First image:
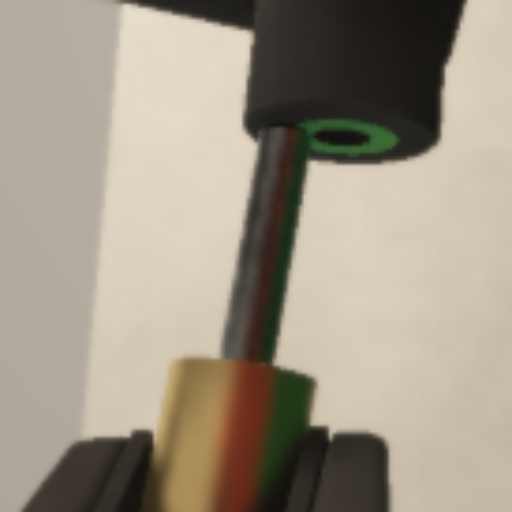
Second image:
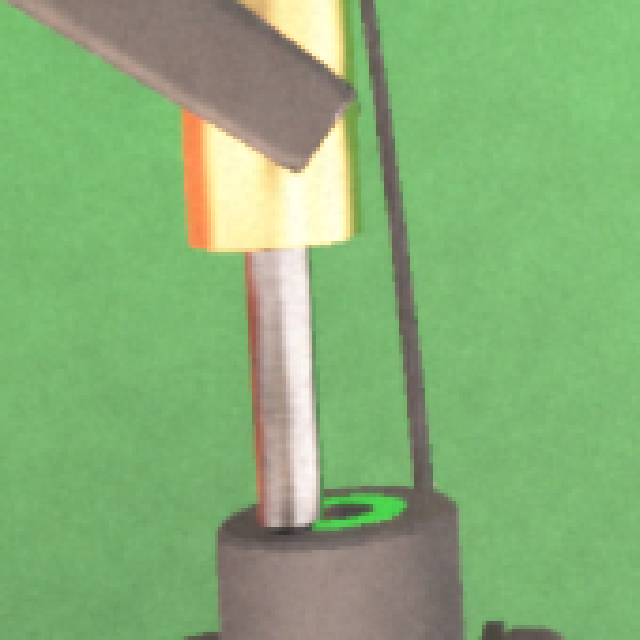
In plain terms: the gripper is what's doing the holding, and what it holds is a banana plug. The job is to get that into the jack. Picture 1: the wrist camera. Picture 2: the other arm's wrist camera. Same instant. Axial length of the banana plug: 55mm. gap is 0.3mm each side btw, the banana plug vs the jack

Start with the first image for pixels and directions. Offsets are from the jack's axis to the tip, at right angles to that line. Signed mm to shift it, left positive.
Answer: -4.1 mm
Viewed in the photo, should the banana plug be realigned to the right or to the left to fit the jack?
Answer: Right
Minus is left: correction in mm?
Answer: 4.1 mm
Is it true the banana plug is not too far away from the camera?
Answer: Yes
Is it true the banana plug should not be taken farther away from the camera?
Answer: No
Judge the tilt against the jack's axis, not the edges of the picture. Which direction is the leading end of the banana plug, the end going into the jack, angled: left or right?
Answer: right
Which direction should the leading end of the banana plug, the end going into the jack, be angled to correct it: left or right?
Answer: left
